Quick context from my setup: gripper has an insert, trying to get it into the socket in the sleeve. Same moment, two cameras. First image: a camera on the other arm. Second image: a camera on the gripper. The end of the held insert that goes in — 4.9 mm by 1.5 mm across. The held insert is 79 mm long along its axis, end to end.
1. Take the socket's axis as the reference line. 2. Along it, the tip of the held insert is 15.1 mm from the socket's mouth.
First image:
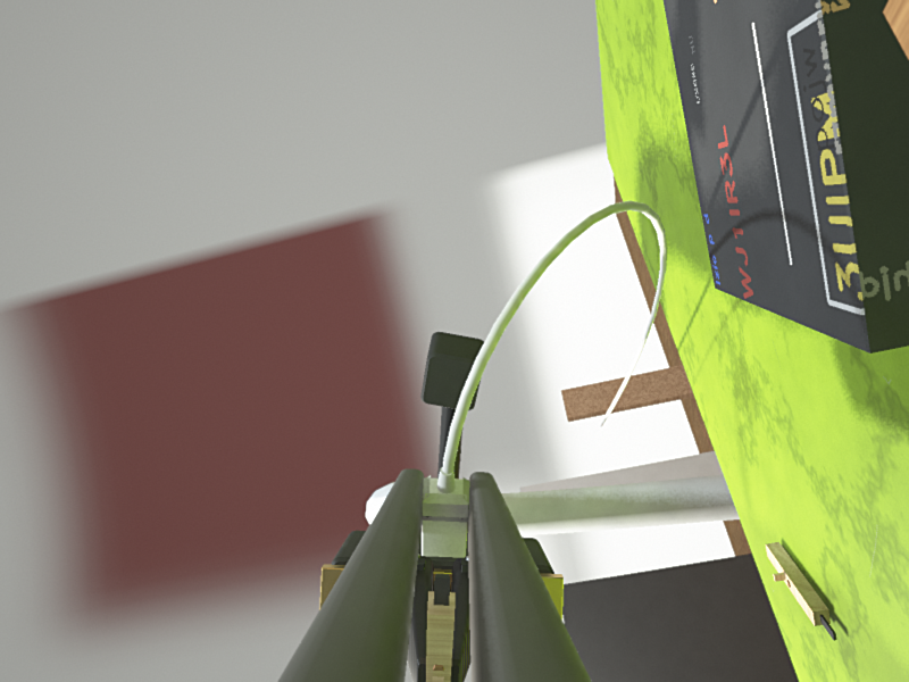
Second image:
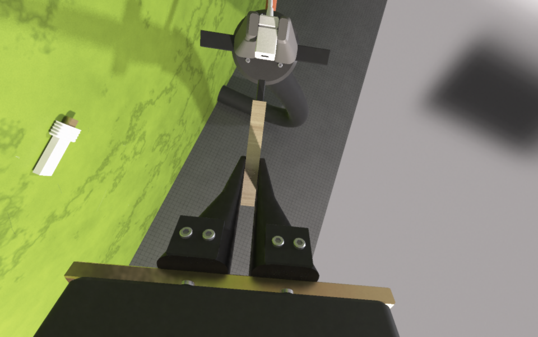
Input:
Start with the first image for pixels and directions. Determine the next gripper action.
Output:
It's lined up and straight, so guide it straight in.

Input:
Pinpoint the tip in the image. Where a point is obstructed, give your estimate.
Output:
(442, 575)

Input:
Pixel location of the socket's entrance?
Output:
(443, 543)

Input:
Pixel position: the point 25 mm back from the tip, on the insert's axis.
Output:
(440, 622)

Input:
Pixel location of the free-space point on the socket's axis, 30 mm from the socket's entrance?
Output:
(441, 604)

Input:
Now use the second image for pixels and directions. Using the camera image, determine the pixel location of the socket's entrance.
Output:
(264, 56)

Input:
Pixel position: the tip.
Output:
(262, 80)

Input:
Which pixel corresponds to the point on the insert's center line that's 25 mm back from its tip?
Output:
(257, 119)

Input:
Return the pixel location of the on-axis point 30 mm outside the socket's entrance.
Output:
(259, 103)

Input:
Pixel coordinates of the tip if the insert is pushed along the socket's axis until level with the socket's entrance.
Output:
(264, 56)

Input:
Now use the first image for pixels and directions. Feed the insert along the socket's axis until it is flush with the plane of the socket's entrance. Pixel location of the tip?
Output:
(443, 543)
